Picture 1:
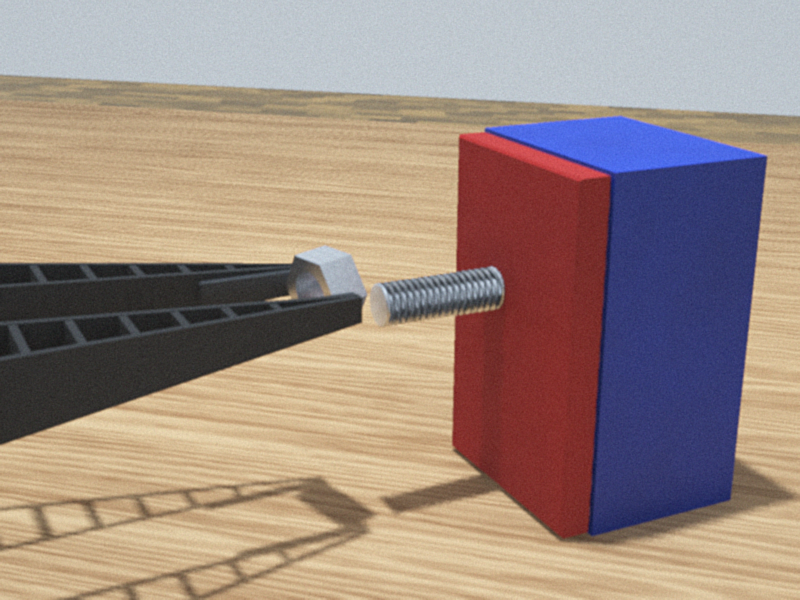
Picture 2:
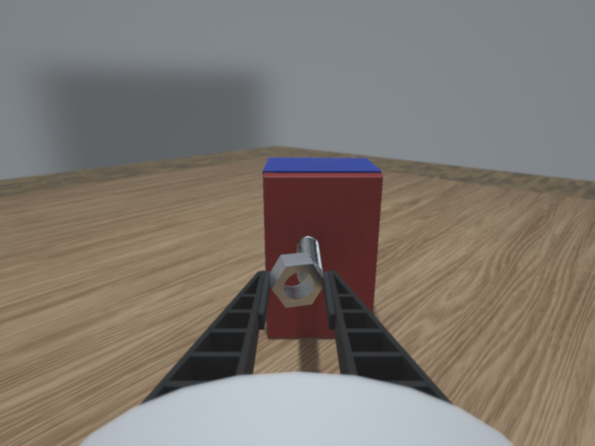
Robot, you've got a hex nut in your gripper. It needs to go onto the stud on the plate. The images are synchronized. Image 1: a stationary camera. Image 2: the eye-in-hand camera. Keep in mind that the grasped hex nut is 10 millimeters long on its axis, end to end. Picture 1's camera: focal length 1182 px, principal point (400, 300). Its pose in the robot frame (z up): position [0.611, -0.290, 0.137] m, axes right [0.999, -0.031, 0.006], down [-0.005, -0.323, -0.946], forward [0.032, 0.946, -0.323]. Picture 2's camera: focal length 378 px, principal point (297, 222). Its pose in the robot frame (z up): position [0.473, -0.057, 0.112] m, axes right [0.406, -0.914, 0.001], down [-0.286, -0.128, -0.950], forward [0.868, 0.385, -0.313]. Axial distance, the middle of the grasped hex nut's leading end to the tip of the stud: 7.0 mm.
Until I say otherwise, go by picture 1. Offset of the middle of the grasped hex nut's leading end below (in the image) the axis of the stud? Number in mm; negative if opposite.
-6.8

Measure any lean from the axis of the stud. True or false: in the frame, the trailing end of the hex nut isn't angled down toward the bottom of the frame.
False

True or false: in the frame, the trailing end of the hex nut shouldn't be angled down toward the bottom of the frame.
True

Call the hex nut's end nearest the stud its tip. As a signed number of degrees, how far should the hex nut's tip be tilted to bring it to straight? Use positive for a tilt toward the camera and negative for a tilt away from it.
+11.4°

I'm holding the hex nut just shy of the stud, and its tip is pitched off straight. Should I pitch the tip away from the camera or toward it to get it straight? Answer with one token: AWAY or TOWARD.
TOWARD

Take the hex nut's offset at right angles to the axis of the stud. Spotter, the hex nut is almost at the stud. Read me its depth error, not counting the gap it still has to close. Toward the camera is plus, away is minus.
-5.4 mm

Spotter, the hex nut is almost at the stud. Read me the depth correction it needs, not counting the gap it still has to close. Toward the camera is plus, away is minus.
+5.4 mm
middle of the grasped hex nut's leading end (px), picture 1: (342, 284)
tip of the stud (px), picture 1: (378, 305)
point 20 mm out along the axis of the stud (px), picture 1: (306, 316)
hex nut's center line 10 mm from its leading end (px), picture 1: (310, 295)
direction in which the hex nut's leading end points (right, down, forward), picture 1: [0.77, -0.28, 0.58]
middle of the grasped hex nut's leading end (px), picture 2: (293, 273)
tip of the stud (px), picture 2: (310, 275)
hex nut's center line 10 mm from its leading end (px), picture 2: (299, 285)
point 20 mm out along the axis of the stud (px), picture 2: (311, 298)
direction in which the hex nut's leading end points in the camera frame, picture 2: [-0.24, -0.39, 0.89]
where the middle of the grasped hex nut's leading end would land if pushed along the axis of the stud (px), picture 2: (293, 266)
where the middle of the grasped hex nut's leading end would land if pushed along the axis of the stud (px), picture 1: (366, 281)

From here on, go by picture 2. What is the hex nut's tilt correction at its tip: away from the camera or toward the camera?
The tip needs 5.6° away from the camera.
